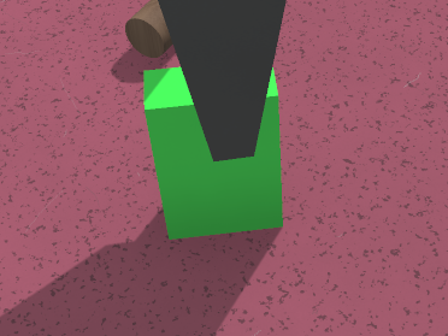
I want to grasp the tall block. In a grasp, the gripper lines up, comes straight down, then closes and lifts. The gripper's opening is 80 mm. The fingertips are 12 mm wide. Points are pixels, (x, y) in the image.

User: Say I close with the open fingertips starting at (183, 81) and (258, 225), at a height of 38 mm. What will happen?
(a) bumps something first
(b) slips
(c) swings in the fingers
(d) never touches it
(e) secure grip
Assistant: e
